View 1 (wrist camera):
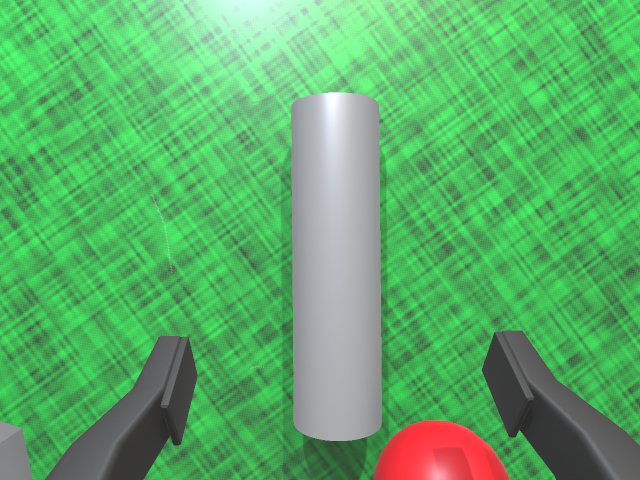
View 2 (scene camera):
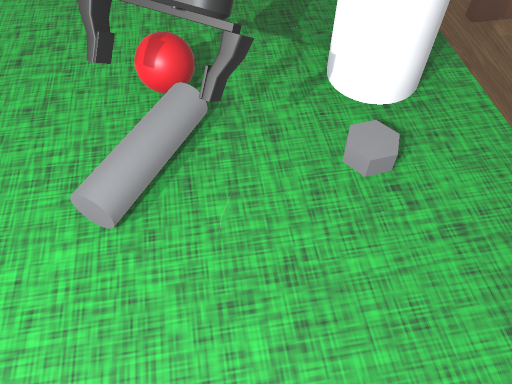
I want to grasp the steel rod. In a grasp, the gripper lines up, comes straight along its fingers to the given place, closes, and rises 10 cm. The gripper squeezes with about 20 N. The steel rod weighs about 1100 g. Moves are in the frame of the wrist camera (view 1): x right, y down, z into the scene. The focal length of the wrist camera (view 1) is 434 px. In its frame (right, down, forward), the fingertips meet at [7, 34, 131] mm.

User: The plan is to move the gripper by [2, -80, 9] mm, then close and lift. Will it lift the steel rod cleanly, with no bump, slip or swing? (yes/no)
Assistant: no

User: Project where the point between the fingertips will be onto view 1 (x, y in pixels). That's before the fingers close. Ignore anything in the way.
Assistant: [346, 98]

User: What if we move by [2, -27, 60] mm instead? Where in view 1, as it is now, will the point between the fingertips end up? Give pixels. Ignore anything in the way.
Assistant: [339, 257]

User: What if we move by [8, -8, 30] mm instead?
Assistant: [359, 311]

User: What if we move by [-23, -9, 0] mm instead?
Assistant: [264, 324]

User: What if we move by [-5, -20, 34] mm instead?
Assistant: [325, 276]

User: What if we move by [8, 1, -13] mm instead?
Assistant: [373, 368]

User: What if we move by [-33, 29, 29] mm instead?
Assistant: [249, 410]

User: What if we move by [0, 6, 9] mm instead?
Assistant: [340, 363]

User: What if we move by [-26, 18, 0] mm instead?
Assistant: [257, 412]
